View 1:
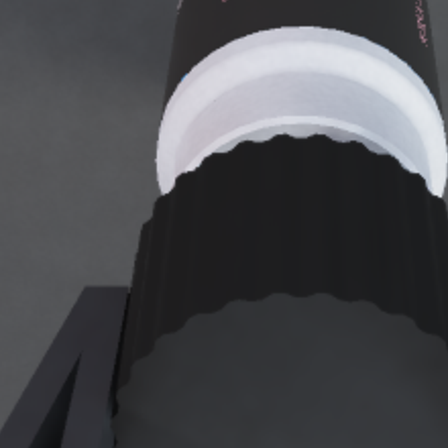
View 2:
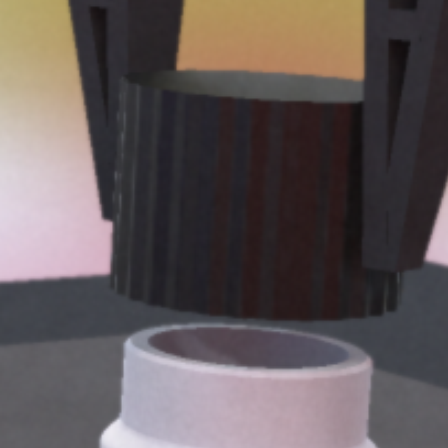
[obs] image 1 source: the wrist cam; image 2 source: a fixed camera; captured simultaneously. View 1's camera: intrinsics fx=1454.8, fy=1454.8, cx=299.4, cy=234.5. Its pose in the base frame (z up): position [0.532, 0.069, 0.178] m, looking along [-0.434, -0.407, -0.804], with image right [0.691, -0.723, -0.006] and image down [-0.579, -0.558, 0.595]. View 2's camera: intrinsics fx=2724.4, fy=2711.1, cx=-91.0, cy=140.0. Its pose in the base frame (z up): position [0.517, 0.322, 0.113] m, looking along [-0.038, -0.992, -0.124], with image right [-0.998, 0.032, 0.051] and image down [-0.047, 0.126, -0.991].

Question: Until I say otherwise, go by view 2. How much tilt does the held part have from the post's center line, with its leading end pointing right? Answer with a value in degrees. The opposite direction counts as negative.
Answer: 0

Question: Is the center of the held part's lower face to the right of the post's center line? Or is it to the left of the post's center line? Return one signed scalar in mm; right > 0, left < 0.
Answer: 0.3

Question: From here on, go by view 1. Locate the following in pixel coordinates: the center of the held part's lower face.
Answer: (299,272)

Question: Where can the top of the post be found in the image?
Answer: (301,233)

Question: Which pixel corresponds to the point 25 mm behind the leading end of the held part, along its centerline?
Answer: (299,439)

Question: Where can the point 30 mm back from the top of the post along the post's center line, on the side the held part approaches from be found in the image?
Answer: (299,426)

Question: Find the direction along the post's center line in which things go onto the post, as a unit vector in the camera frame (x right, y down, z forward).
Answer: [0.01, -0.59, 0.80]

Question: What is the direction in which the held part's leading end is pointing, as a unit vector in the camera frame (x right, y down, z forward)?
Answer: [0.00, -0.59, 0.81]

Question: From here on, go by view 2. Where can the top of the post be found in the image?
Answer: (248,347)

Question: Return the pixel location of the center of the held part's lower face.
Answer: (254,293)

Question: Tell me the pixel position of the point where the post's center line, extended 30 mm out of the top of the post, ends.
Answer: (265,99)

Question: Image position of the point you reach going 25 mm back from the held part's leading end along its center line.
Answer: (266,86)

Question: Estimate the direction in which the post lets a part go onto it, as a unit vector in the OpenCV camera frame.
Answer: [-0.05, 0.99, 0.12]

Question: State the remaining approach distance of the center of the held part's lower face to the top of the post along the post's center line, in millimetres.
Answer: 6.6 mm

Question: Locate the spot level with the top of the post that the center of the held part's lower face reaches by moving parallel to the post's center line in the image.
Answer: (250,347)

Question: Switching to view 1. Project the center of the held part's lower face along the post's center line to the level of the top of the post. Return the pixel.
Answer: (300,235)
